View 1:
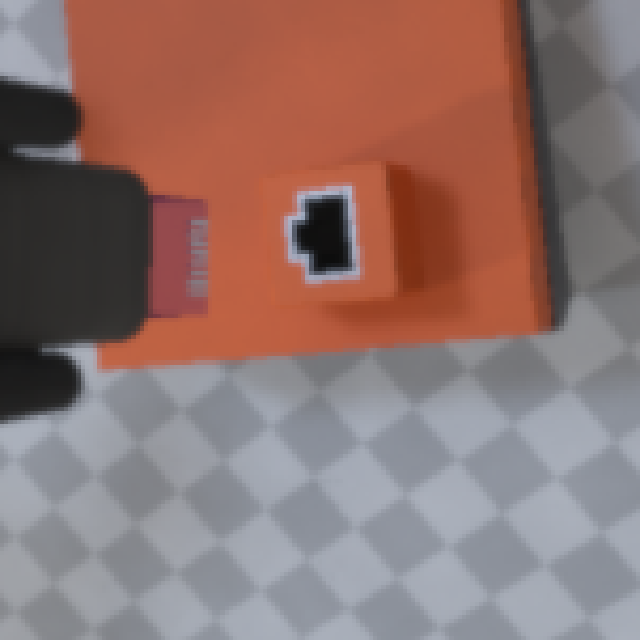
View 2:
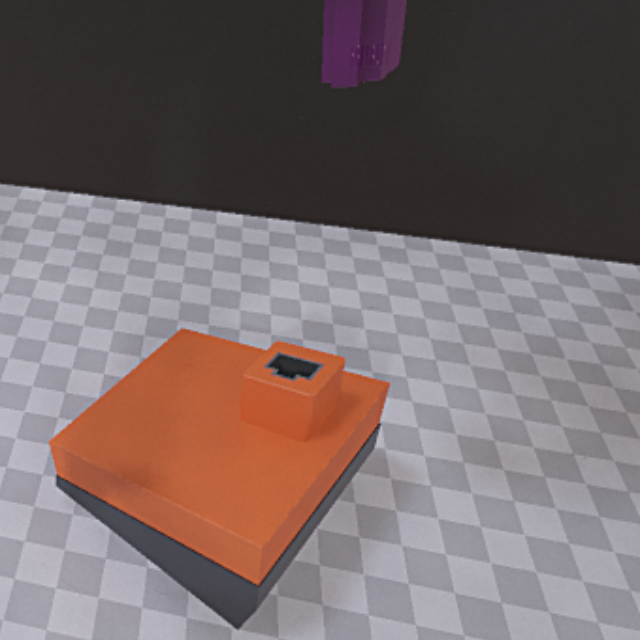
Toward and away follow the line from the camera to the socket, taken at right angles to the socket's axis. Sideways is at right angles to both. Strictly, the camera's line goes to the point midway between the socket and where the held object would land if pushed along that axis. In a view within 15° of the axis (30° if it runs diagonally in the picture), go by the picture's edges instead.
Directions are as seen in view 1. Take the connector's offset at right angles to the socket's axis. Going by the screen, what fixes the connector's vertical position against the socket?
Bring it higher
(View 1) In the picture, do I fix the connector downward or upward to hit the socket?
Fix it upward in the picture.
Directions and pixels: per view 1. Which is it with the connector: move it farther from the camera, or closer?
Move it farther from the camera, 4.8 mm.
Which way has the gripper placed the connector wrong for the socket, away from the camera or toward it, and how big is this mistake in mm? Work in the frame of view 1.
Toward the camera, 4.8 mm.
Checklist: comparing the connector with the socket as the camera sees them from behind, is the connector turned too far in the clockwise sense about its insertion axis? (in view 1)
Yes
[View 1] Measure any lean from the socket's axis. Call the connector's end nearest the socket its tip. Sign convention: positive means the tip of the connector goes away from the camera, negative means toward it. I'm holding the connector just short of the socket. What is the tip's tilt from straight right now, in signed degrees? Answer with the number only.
-8
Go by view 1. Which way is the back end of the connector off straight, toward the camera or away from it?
Away from the camera, by 8°.
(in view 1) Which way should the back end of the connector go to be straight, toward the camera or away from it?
Toward the camera, by 8°.
